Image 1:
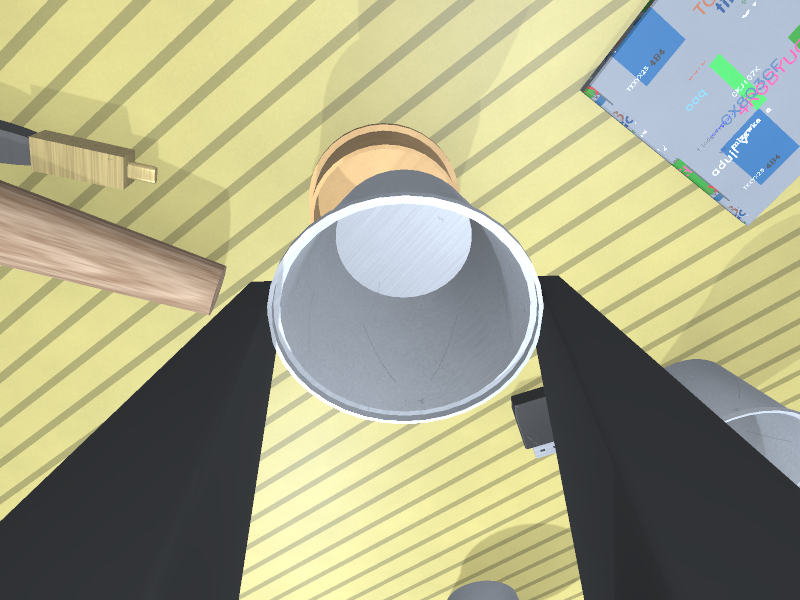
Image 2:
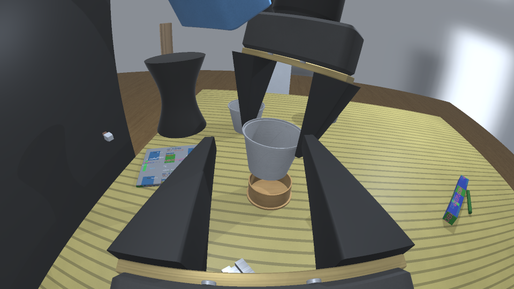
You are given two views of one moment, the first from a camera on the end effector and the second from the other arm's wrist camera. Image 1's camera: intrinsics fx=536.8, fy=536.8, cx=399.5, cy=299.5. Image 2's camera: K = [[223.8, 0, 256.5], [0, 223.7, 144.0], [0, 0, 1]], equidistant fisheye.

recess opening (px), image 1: [386, 221]
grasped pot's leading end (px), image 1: [403, 238]
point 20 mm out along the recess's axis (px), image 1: [388, 246]
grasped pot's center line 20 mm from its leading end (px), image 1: [404, 271]
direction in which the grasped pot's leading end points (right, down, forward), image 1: [0.00, -0.54, 0.84]
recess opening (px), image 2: [270, 180]
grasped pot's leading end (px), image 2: [268, 167]
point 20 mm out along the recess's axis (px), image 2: [271, 165]
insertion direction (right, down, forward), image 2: [-0.04, 0.85, 0.52]
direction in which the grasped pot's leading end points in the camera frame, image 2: [-0.11, 0.85, 0.52]
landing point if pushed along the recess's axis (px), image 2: [267, 178]
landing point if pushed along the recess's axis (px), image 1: [400, 221]
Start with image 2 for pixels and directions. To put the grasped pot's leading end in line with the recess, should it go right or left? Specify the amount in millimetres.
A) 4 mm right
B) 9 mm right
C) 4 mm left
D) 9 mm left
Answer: A
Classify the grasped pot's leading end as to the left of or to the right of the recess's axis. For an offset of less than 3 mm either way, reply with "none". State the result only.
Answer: left
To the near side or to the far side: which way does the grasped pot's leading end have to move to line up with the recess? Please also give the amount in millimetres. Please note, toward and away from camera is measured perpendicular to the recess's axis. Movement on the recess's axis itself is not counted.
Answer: 3 mm to the near side
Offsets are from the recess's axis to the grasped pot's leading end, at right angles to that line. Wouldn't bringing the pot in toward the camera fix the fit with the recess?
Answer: Yes
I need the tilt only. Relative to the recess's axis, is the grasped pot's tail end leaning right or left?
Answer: right
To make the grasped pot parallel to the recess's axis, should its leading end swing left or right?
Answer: right
